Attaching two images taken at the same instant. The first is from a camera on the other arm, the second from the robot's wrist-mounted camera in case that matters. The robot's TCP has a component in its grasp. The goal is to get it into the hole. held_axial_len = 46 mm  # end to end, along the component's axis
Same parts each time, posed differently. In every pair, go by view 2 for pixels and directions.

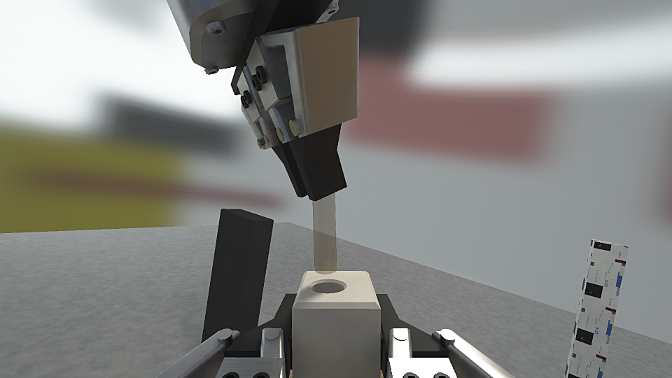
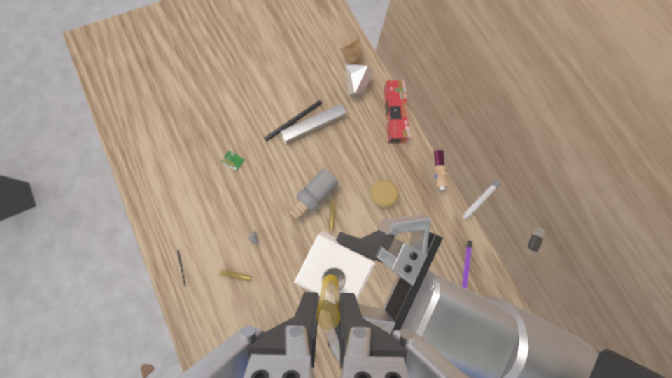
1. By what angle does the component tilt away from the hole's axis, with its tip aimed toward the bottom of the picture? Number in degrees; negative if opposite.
-2

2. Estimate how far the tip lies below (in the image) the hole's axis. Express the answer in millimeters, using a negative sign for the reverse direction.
0.0

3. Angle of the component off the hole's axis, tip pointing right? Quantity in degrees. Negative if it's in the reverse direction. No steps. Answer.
0

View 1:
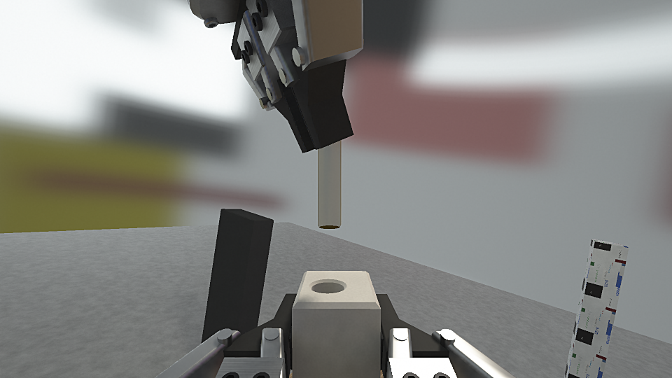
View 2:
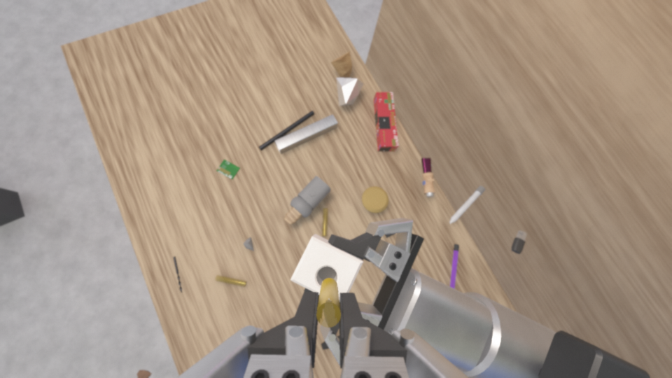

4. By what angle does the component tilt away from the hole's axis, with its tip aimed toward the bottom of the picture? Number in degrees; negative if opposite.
0

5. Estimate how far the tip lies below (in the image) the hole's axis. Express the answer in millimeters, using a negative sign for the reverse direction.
0.1

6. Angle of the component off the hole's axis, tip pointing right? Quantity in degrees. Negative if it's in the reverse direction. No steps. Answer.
0
